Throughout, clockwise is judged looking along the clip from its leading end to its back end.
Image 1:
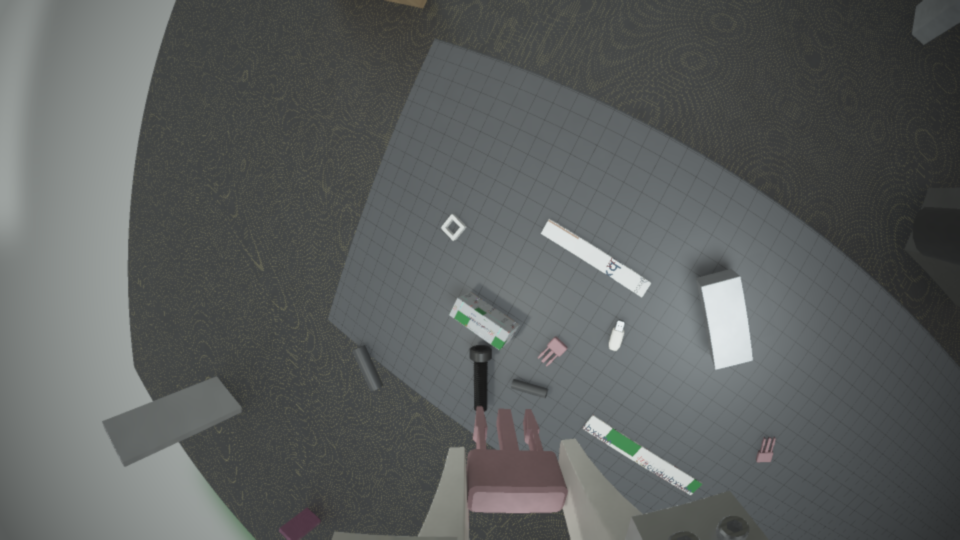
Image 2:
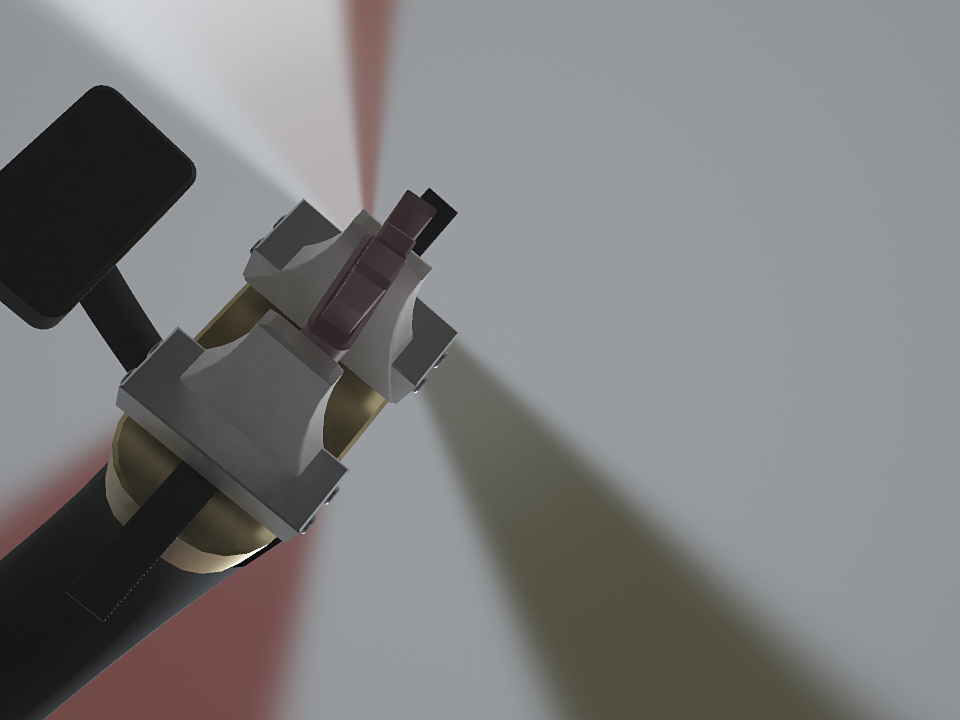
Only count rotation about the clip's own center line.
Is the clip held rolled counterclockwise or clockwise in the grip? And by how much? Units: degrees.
Counterclockwise, 7 degrees

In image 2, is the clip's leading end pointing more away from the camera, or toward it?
Toward

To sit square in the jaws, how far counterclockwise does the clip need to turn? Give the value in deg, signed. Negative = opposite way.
-7
